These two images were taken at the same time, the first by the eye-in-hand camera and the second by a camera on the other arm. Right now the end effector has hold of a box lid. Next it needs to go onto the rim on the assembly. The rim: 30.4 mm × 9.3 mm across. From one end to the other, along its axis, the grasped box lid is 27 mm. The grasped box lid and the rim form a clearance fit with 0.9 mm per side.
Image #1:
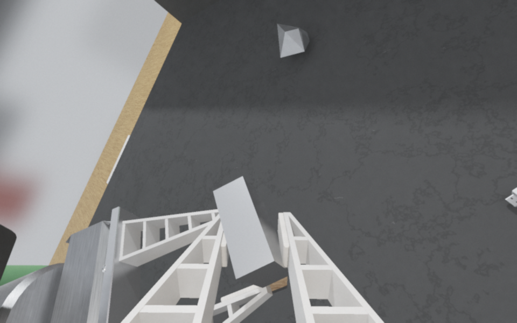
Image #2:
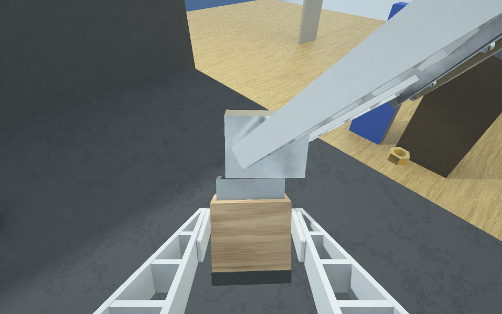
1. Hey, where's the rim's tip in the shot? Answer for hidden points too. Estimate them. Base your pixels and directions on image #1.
(259, 230)
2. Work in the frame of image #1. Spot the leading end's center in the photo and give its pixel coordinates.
(263, 241)
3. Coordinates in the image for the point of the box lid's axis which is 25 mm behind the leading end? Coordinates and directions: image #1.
(242, 223)
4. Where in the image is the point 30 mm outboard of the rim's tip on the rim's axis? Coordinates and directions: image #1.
(252, 197)
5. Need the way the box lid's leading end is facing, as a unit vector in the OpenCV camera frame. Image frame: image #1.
[0.33, 0.52, 0.79]
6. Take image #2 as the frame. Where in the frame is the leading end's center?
(263, 172)
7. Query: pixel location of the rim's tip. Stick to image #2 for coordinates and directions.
(250, 177)
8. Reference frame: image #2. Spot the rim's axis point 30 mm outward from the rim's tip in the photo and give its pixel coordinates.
(249, 111)
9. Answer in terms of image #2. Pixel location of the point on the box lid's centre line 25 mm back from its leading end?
(266, 118)
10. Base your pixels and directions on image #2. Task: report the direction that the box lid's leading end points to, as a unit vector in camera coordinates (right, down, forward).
[-0.02, 0.94, 0.35]
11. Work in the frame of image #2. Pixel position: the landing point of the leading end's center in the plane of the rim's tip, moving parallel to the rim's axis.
(263, 176)
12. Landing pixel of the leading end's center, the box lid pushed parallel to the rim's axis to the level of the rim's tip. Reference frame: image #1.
(263, 243)
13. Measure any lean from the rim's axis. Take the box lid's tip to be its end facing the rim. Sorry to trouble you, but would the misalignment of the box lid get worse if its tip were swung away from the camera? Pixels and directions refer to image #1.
Yes
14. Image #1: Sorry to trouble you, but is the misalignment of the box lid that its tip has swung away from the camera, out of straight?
Yes
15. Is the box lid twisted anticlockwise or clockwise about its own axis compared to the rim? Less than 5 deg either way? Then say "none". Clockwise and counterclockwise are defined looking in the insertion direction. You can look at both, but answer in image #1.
none
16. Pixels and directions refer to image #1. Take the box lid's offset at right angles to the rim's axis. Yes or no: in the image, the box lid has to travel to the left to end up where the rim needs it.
Yes
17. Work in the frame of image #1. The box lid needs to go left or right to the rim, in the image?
Left
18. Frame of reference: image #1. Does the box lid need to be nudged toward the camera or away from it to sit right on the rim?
Away from it
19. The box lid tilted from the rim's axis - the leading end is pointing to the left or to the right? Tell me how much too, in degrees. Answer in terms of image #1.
right, 15.2 deg
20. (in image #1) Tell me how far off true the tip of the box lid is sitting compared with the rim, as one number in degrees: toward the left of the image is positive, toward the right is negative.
-15.2°
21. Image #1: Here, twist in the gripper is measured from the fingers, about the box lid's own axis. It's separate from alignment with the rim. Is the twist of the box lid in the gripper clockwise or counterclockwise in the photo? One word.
counterclockwise
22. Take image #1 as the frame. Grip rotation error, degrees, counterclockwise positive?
+20.4°
